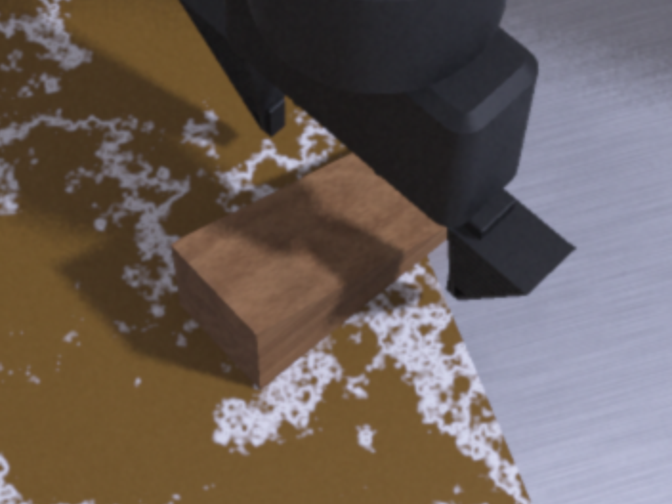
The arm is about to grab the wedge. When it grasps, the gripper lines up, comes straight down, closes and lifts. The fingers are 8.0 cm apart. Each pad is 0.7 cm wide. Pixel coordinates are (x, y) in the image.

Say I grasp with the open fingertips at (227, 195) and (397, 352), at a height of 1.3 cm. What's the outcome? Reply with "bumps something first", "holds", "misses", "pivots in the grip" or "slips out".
holds
